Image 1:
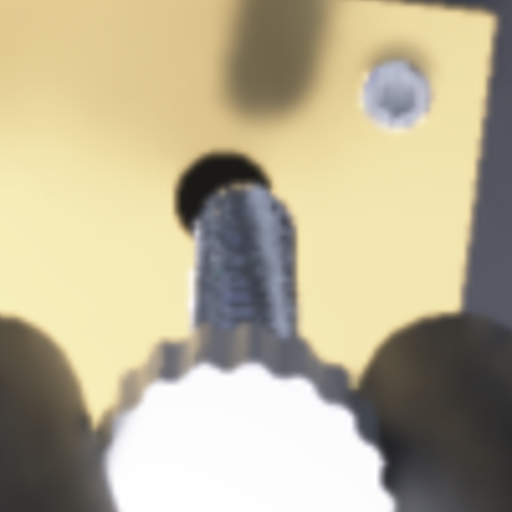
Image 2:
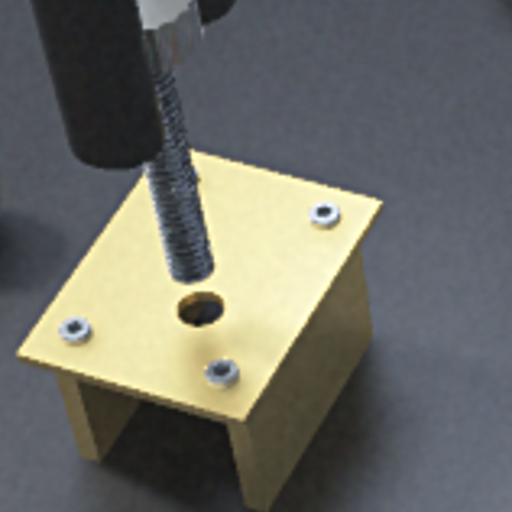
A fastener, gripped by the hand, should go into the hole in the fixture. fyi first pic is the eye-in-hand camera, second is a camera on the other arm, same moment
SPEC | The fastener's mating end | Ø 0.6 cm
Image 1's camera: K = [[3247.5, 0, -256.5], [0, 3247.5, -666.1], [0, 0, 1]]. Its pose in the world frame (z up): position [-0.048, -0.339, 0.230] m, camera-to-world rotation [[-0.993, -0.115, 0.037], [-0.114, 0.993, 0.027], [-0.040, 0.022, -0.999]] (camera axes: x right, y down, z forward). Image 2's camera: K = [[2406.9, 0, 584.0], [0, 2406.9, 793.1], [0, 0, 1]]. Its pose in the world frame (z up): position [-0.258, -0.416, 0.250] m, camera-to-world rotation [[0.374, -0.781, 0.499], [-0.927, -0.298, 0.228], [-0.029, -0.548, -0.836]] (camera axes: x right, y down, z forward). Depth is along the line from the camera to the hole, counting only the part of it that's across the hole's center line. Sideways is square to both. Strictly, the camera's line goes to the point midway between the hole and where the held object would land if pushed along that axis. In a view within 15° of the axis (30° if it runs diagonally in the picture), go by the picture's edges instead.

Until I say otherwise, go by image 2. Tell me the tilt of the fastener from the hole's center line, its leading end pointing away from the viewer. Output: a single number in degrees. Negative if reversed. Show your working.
If it were straight, the fastener would be seen about 47° from end-on
It's seen about 55° from end-on
Its tail end leans 55 - 47 = 8° away from the viewer, so its leading end points toward the viewer
Answer: -8
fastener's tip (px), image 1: (246, 230)
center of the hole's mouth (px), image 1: (224, 201)
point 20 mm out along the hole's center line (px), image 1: (263, 305)
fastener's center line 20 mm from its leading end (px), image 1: (243, 366)
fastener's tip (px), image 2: (192, 271)
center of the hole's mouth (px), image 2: (200, 308)
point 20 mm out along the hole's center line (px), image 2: (173, 188)
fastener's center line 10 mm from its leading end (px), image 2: (176, 203)
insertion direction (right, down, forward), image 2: [0.03, 0.55, 0.84]
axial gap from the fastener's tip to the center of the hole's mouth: 7.1 mm
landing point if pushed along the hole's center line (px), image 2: (201, 312)
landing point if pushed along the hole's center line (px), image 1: (233, 196)
